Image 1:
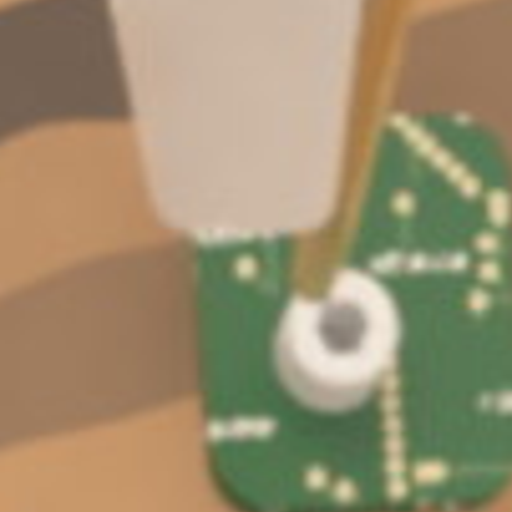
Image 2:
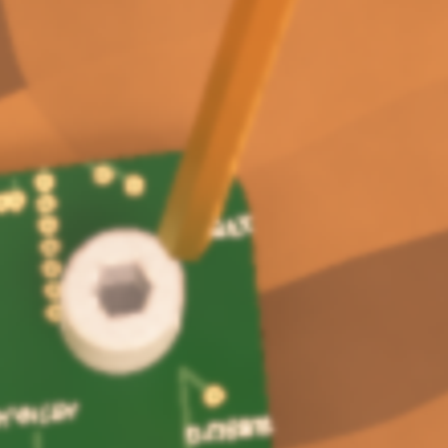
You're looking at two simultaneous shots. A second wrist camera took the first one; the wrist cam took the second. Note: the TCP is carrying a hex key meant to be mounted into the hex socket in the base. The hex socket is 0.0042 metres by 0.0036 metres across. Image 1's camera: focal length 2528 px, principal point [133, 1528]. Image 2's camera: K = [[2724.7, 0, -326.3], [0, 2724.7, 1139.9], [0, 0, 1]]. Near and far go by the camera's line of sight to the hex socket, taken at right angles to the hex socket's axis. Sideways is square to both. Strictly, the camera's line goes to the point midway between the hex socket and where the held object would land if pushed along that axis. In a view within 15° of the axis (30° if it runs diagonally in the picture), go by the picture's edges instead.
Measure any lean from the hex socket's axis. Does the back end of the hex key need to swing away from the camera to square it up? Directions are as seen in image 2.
No
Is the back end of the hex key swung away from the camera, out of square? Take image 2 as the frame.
Yes
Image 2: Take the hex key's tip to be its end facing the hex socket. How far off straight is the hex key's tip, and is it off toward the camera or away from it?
10°, toward the camera
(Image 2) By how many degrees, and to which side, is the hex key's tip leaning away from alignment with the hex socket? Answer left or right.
6 degrees, left
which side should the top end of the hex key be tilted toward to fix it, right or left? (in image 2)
left
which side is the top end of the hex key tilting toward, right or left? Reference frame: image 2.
right
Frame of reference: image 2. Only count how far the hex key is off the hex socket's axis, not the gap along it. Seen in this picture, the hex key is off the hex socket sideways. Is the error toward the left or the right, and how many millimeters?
Toward the right, 4 mm
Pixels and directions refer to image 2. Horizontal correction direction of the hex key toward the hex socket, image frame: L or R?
L
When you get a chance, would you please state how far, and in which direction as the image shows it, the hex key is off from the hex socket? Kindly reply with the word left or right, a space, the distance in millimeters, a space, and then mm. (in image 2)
right 4 mm
